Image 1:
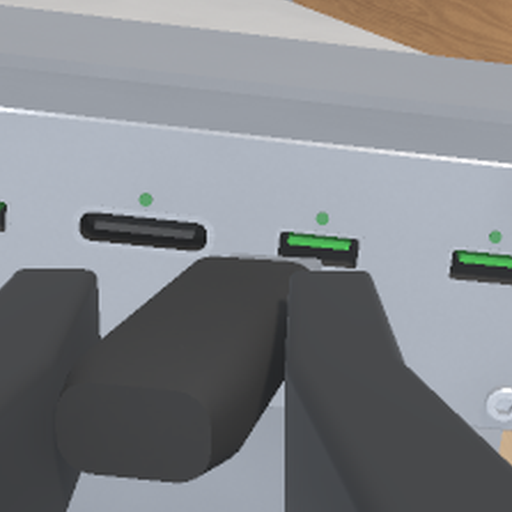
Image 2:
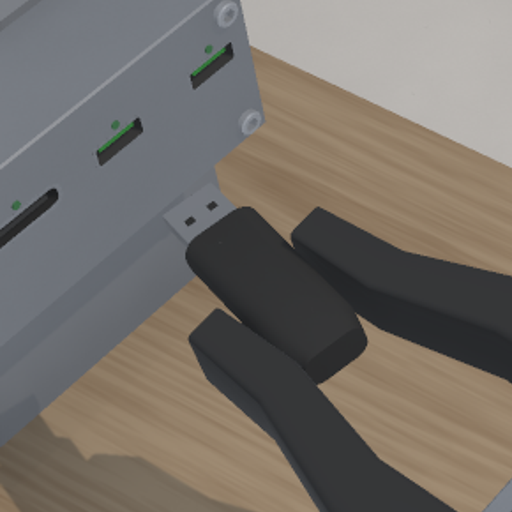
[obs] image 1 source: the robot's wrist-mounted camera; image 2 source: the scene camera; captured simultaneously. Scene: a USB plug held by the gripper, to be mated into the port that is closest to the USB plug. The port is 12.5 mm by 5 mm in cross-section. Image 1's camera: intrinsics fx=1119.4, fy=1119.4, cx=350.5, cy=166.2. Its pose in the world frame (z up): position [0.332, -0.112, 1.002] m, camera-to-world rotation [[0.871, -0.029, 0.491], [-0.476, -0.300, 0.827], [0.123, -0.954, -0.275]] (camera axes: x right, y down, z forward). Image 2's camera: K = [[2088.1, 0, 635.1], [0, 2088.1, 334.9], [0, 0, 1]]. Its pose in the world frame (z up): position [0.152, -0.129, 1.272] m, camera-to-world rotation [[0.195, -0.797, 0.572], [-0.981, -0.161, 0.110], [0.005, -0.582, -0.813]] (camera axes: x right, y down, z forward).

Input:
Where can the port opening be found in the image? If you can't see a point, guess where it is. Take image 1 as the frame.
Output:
(318, 250)
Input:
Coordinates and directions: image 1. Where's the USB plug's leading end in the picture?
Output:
(276, 272)
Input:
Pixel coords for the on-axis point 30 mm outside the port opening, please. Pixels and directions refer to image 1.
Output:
(319, 331)
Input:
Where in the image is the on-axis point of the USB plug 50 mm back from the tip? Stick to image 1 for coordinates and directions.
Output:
(141, 422)
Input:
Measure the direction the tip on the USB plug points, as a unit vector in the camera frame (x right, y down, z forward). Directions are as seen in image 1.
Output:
[0.17, -0.17, 0.97]
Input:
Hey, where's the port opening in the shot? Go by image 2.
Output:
(119, 141)
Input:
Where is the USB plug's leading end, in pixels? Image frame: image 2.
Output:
(189, 205)
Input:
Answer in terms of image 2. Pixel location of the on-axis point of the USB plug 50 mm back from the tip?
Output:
(330, 349)
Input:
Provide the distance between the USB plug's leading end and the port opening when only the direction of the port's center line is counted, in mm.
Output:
28.5 mm
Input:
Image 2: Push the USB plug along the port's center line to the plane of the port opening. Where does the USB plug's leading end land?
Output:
(90, 138)
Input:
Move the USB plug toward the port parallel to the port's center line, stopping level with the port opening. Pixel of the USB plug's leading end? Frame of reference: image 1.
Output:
(281, 203)
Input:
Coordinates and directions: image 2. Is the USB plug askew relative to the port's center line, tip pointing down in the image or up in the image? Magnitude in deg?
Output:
Up, 9°
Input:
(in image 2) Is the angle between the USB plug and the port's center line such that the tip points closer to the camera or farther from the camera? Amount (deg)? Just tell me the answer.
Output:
Farther, 10°
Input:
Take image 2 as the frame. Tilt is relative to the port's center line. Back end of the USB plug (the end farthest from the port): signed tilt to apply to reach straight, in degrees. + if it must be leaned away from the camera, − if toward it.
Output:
10°
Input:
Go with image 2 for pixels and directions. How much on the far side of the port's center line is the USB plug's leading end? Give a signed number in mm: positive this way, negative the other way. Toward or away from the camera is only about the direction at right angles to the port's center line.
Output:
-9.1
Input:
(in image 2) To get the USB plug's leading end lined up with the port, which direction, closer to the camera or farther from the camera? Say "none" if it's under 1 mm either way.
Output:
Farther
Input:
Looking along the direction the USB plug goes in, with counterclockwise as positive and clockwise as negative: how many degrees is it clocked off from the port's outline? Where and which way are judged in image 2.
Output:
6°
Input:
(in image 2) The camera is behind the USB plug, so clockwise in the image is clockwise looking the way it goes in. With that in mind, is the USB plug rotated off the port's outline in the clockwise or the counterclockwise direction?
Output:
It's rotated off in the counterclockwise direction.
